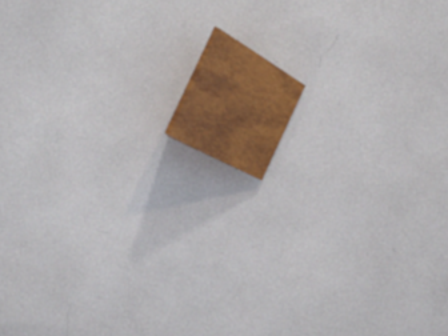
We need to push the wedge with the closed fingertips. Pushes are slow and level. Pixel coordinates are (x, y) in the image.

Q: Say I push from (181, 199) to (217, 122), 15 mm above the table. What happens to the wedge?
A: It slides along with almost no turn.
